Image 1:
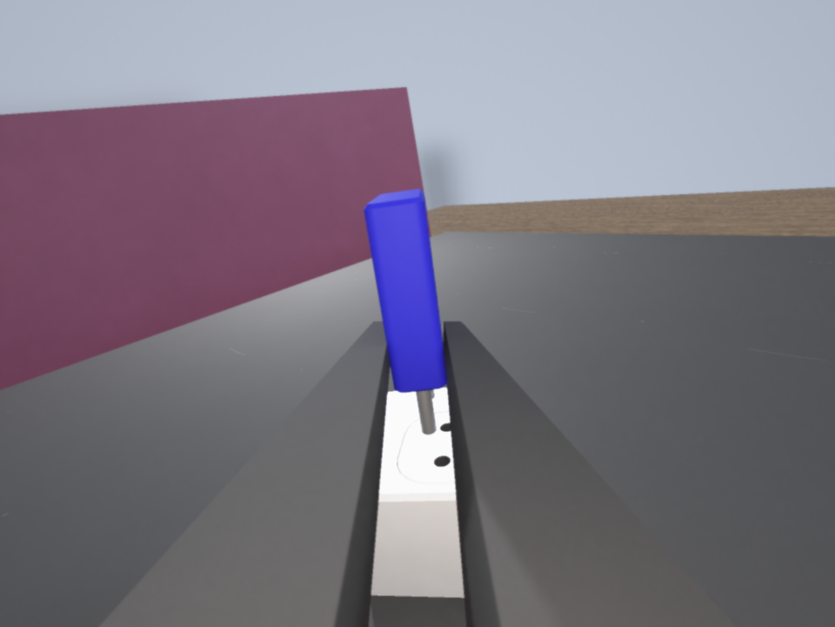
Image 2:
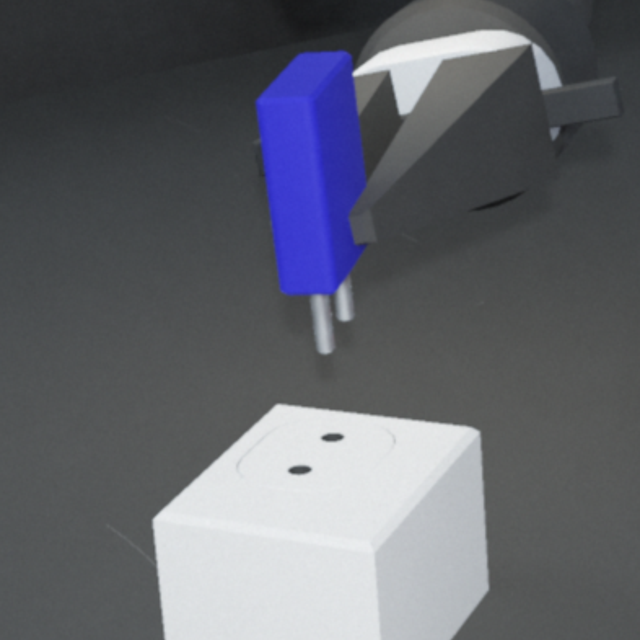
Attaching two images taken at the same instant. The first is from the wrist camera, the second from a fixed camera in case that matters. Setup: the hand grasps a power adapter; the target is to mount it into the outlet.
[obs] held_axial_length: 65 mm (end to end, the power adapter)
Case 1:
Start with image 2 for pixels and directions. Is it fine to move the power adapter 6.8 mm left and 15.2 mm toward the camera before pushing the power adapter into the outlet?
Not yet. Swing the power adapter's upper end 3 deg right, pivoting on its tip. Roll it 9 deg clockwise, as seen from its upper end. Then make that move, and guide it straight in.
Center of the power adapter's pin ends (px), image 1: (428, 413)
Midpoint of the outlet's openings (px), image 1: (445, 443)
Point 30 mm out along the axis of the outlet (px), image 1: (431, 368)
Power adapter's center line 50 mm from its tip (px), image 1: (405, 251)
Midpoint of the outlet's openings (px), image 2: (316, 453)
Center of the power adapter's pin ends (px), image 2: (336, 334)
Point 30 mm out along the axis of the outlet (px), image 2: (307, 334)
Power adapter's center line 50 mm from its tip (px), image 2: (311, 134)
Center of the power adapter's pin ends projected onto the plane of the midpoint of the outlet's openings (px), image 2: (343, 425)
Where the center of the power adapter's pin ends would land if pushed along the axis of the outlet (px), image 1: (440, 476)
